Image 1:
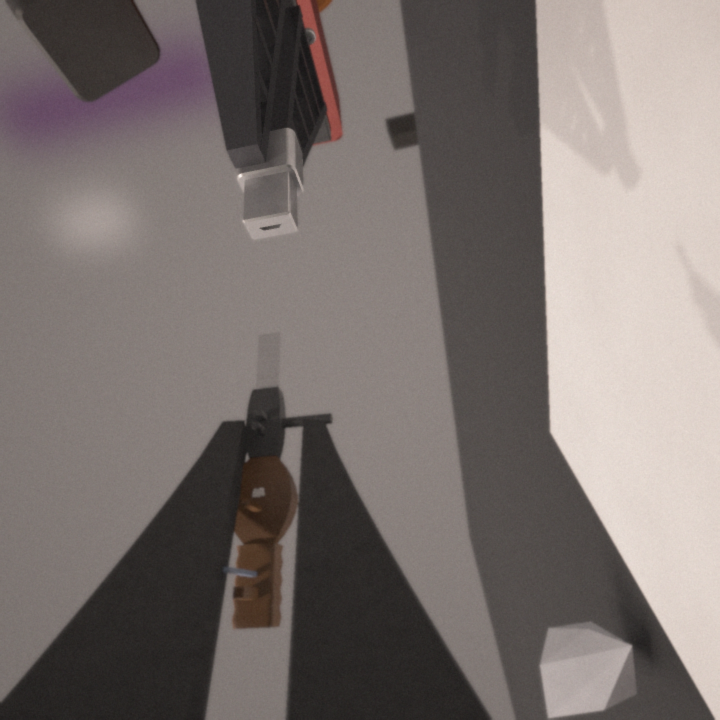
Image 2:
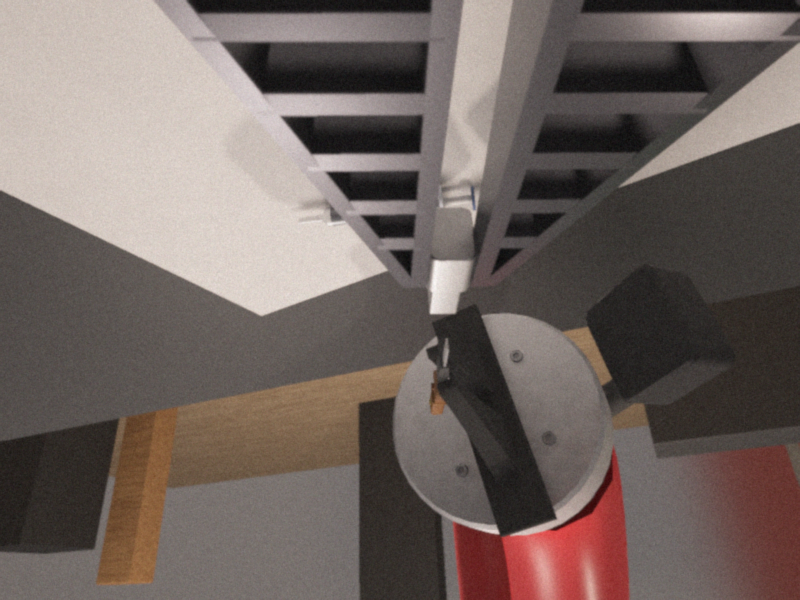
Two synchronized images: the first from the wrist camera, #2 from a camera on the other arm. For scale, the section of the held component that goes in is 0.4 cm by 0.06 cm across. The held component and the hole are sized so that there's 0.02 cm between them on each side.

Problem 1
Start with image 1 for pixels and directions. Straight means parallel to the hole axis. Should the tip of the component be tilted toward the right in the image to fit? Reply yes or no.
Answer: no
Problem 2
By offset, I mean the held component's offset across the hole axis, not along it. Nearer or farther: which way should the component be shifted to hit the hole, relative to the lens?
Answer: Farther
